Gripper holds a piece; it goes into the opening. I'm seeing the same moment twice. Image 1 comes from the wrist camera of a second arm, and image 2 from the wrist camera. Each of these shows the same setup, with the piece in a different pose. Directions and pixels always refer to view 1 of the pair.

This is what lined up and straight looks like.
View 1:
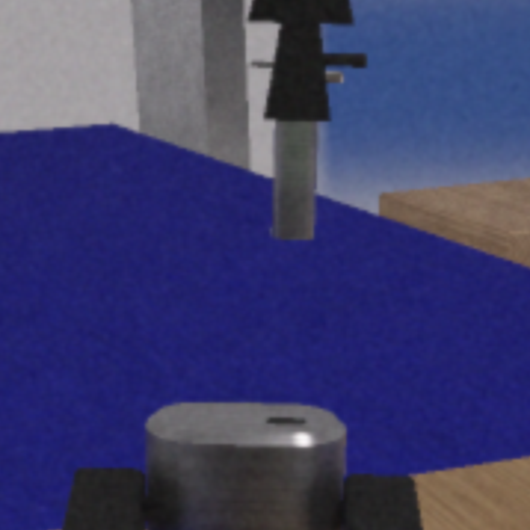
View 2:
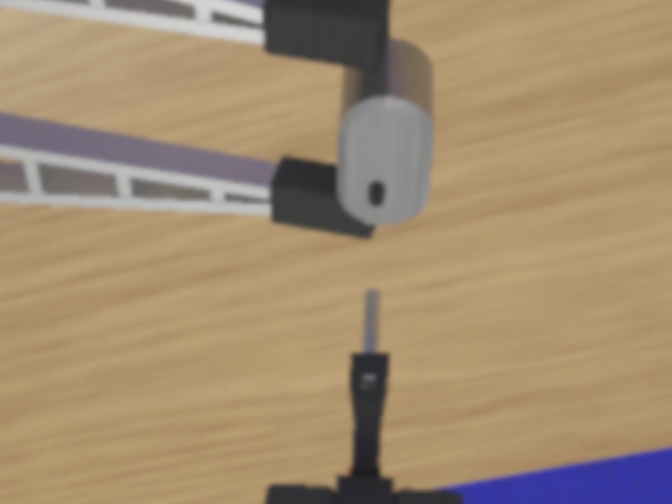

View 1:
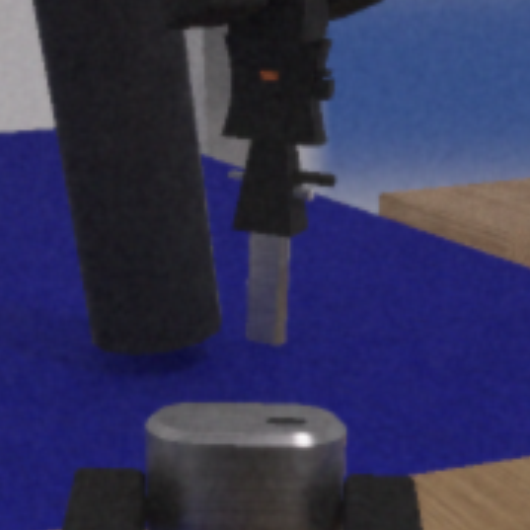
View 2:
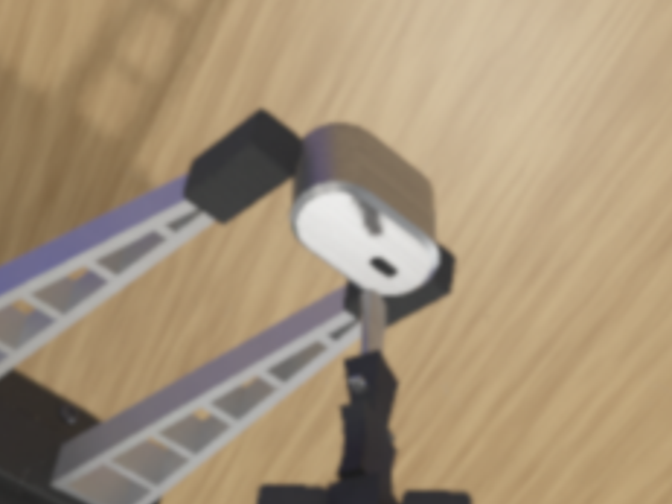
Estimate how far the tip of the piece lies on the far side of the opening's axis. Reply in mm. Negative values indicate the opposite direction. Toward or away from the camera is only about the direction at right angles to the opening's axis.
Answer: 0.9
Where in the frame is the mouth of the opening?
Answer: (286, 421)
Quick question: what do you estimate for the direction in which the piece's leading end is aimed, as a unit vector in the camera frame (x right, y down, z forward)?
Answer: [-0.03, 0.92, 0.40]

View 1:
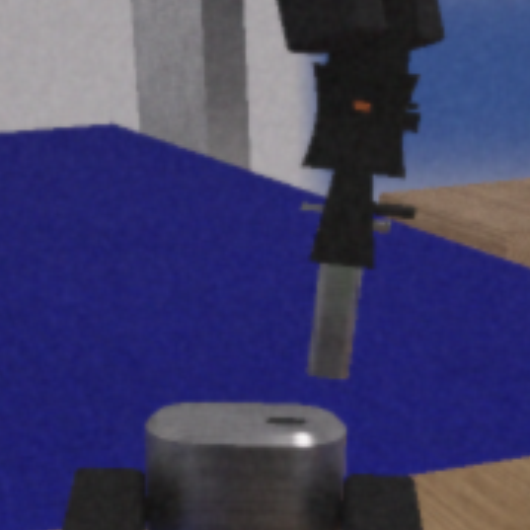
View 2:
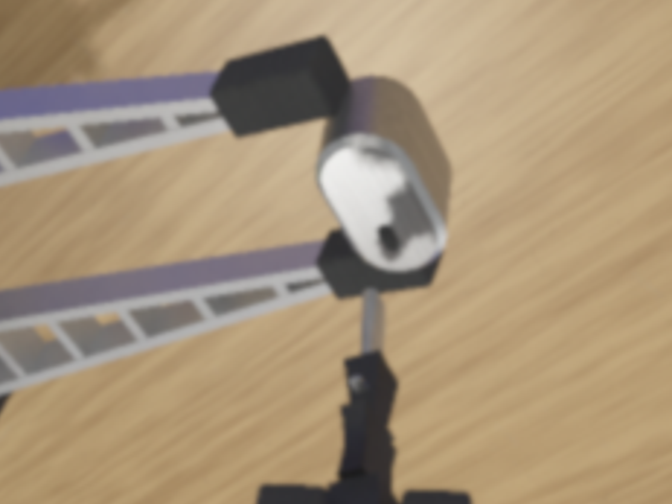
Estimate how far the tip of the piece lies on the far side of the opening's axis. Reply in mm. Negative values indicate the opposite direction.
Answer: -3.9
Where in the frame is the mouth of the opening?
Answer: (286, 421)
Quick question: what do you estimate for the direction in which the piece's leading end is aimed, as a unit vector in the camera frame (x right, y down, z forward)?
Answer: [-0.11, 0.94, 0.31]

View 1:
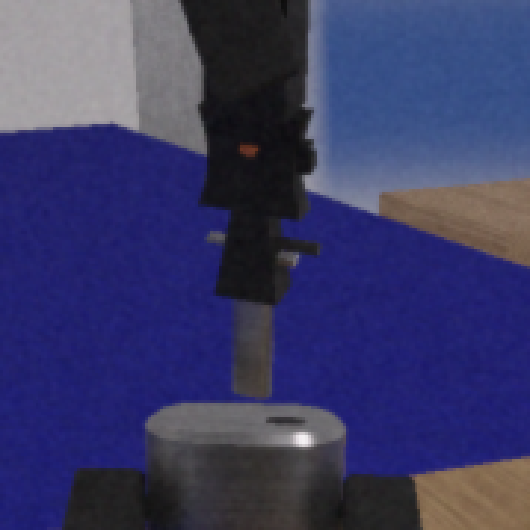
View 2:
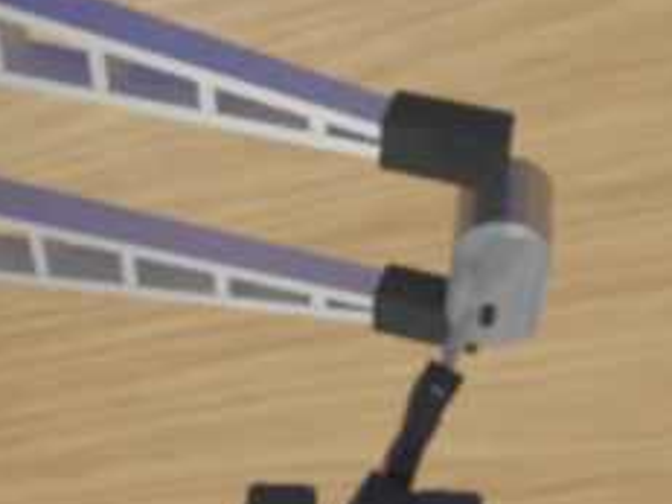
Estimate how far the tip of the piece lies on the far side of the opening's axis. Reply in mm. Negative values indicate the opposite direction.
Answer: -3.3
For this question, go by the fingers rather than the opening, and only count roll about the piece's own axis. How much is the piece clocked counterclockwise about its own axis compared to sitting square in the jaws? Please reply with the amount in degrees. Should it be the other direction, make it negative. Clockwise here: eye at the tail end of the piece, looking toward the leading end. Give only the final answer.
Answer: -19
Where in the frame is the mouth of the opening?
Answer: (286, 421)
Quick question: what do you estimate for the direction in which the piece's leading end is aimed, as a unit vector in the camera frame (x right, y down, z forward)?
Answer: [-0.01, 0.81, 0.58]
